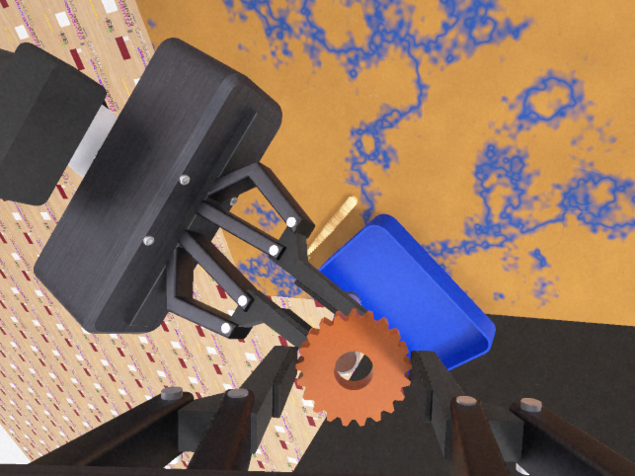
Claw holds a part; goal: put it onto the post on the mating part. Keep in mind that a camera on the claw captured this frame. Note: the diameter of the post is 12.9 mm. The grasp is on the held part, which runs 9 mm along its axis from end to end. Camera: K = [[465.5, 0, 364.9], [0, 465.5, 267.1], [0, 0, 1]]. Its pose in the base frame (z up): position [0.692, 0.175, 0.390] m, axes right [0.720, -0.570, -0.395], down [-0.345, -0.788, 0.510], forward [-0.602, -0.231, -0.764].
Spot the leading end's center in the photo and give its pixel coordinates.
(354, 362)

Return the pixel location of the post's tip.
(342, 358)

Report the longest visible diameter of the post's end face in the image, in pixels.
28 px

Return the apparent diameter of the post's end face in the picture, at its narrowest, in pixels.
27 px

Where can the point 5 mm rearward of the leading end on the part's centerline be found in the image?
(353, 367)

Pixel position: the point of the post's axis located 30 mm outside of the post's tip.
(338, 388)

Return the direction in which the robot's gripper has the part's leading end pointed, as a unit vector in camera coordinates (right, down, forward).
[-0.01, -0.11, 0.99]

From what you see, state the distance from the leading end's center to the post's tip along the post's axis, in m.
0.0089 m

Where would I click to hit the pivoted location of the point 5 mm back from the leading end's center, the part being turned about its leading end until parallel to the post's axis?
(353, 367)

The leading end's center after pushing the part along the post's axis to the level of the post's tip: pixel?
(354, 355)

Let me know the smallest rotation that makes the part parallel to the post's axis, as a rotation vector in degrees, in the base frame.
[0, 0, 0]

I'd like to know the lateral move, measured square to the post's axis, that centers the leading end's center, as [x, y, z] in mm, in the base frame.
[-3.7, 1.5, 2.3]

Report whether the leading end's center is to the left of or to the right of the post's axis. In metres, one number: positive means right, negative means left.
0.0043

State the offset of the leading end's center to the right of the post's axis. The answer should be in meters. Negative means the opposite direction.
0.0043

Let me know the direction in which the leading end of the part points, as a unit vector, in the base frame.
[-0.57, -0.14, -0.81]

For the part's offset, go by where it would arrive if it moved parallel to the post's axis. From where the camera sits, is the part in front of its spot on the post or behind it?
in front

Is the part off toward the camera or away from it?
toward

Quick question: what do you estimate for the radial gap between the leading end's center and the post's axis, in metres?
0.0046 m
